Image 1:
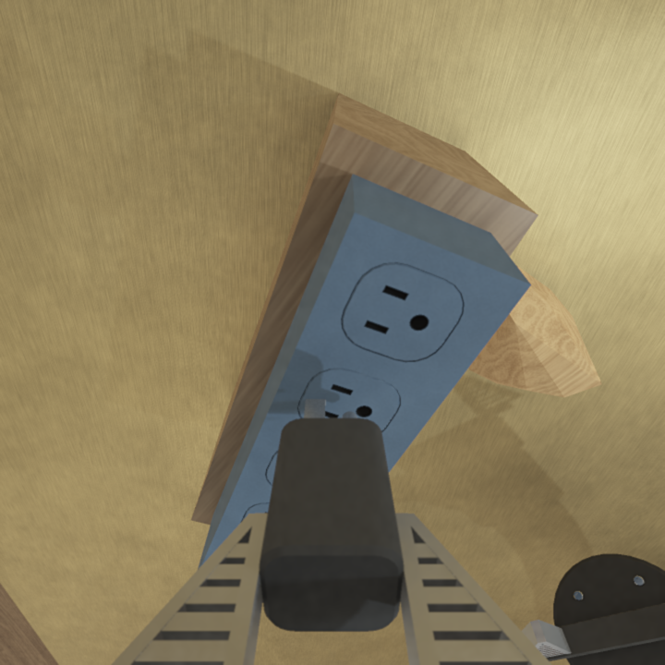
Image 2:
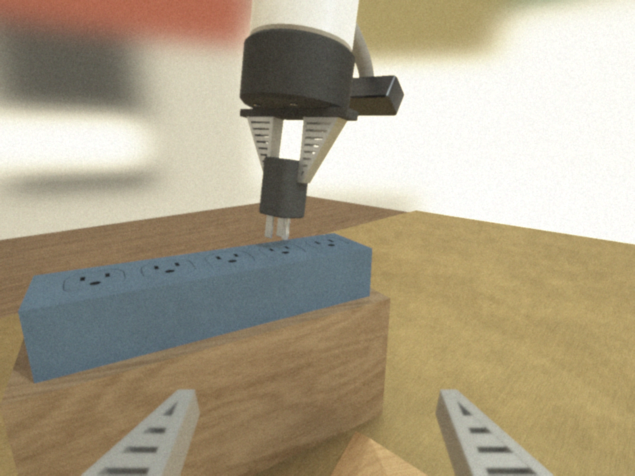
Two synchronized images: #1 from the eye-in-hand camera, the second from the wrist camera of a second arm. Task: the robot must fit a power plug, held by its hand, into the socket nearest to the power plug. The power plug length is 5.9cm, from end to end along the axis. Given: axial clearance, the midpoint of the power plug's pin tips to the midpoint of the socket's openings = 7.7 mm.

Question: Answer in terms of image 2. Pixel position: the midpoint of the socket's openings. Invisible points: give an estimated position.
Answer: [282, 250]

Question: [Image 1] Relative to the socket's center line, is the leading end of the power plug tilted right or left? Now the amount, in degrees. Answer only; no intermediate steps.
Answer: 2° left

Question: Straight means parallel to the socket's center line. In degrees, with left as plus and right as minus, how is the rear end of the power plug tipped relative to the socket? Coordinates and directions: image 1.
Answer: -2°

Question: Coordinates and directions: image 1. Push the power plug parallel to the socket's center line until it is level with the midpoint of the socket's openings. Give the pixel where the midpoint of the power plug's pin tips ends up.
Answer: [332, 400]

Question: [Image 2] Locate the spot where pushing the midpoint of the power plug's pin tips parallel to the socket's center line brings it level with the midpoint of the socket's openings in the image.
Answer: [279, 248]

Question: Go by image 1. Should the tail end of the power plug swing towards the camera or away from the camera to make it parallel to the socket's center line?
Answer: Away

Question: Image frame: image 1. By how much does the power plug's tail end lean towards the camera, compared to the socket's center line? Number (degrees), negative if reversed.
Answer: 8

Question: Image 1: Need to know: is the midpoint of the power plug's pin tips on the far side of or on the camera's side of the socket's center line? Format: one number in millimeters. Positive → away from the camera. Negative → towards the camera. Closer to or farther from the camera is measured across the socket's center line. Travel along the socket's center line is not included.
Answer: -2.9

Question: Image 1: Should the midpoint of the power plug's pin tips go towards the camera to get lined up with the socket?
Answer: No

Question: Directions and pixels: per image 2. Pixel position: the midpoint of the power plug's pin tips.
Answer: [279, 238]

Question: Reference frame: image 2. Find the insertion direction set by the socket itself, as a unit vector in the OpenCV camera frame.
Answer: [-0.01, 0.96, 0.27]

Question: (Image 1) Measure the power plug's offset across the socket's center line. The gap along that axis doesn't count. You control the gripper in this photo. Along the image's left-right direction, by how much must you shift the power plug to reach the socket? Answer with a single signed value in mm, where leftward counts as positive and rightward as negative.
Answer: -5.7 mm

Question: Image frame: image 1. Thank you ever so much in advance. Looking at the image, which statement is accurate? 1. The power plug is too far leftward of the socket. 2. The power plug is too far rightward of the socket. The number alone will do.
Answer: 1

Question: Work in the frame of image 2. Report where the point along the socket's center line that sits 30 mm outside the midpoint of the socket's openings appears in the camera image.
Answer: [281, 210]

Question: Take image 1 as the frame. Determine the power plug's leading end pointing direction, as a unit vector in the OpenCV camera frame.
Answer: [0.00, -0.44, 0.90]

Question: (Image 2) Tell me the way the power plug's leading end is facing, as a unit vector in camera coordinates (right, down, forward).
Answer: [-0.12, 0.98, 0.17]

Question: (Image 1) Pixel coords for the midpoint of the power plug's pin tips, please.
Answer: [331, 416]

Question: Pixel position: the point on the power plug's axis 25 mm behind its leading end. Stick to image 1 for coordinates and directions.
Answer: [331, 472]

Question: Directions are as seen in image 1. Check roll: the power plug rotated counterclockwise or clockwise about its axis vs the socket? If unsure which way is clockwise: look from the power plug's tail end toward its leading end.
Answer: Counterclockwise

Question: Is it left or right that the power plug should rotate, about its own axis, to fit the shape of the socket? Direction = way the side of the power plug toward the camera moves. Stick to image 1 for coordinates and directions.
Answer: Right

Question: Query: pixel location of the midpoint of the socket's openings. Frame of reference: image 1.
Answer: [348, 406]

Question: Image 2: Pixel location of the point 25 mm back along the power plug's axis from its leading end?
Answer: [282, 205]
